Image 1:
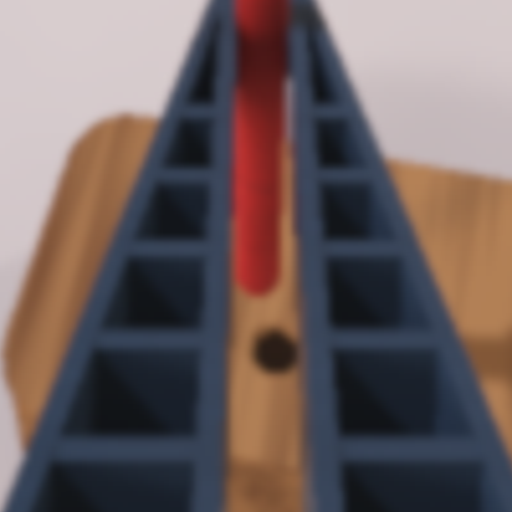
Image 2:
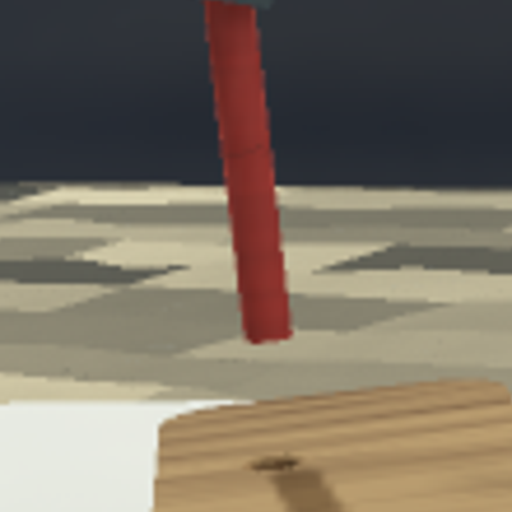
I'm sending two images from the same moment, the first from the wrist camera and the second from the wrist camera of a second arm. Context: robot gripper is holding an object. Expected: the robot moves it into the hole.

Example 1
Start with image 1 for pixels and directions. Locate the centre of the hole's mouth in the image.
(276, 348)
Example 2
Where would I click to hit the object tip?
(258, 274)
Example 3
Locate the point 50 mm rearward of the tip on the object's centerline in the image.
(262, 27)
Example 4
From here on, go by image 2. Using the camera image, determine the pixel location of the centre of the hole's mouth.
(274, 462)
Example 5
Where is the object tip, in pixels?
(268, 338)
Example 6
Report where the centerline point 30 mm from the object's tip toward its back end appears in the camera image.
(239, 96)
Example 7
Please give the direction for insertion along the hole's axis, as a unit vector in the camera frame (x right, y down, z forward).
[0.08, 0.97, 0.24]
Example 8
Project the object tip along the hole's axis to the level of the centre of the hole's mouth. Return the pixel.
(282, 456)
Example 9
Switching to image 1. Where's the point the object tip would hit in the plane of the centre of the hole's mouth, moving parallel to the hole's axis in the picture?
(258, 336)
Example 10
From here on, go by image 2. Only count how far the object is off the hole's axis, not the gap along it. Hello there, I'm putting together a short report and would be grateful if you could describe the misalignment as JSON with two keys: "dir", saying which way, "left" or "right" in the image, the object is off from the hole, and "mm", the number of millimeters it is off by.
{"dir": "right", "mm": 1.1}
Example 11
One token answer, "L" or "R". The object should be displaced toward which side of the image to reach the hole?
L
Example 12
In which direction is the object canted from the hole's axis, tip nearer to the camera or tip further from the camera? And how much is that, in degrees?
further, 1 degree
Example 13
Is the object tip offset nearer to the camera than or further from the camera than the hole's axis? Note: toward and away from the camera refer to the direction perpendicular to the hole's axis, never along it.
further
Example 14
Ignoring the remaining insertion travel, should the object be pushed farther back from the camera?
No.
